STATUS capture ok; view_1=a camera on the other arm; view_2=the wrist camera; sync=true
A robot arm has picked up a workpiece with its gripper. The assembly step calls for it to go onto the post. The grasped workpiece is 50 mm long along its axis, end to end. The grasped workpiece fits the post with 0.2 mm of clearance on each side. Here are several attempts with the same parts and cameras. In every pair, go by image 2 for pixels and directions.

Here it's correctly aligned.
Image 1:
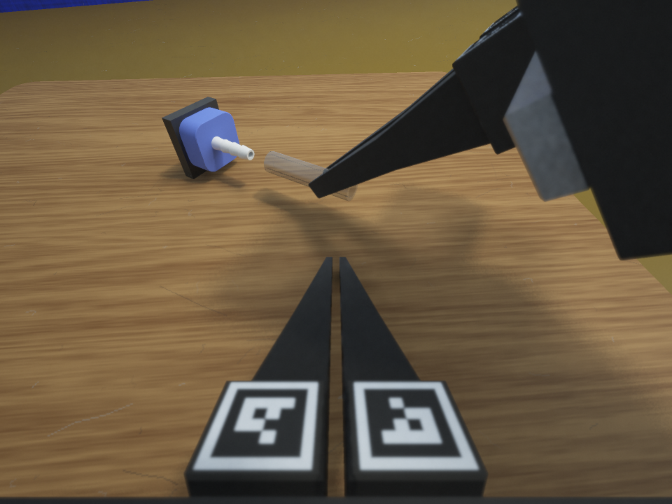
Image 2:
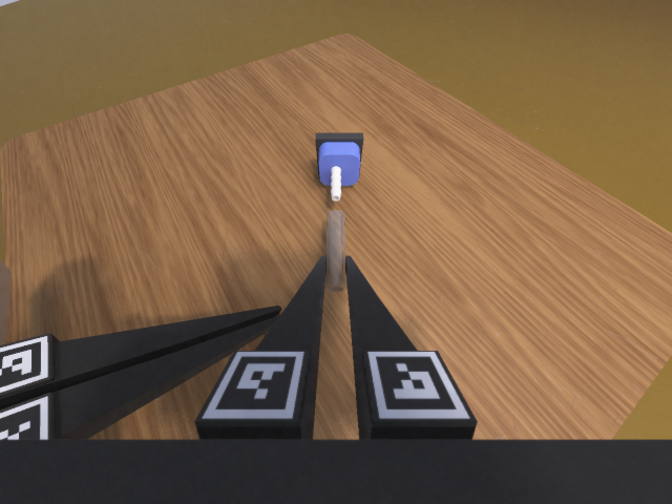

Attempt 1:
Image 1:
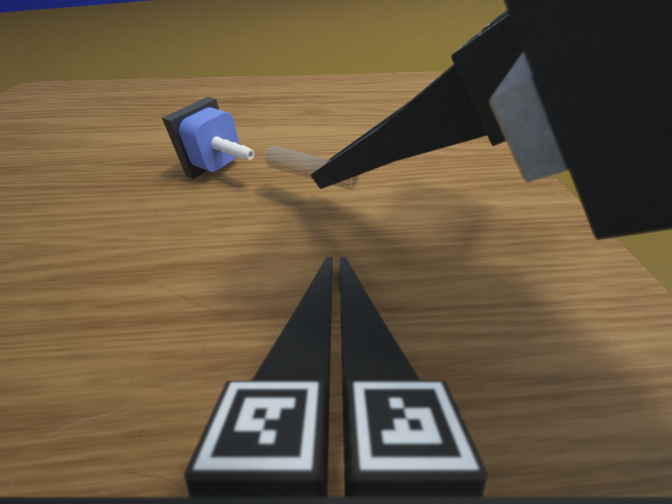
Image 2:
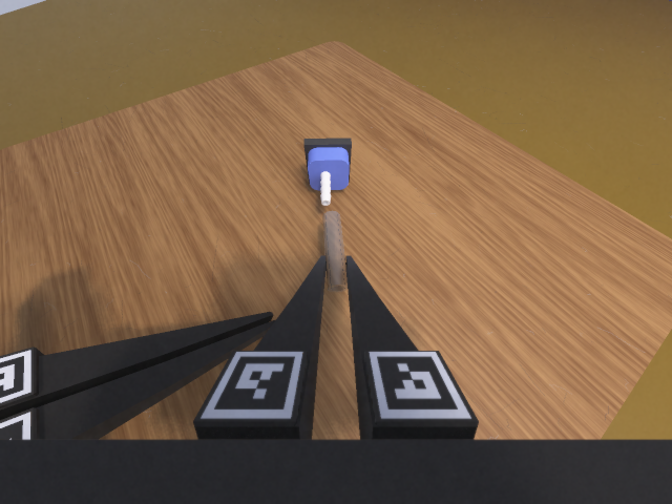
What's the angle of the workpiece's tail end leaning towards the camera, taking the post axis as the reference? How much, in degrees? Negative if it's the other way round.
1.6

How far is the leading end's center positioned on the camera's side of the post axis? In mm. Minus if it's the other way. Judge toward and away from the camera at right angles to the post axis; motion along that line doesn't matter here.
0.8

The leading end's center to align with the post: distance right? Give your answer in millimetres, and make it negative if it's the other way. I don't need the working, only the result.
-3.7

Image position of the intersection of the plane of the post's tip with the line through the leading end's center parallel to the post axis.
(331, 202)

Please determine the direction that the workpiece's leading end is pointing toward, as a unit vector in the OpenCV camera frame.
[-0.08, -0.86, 0.50]
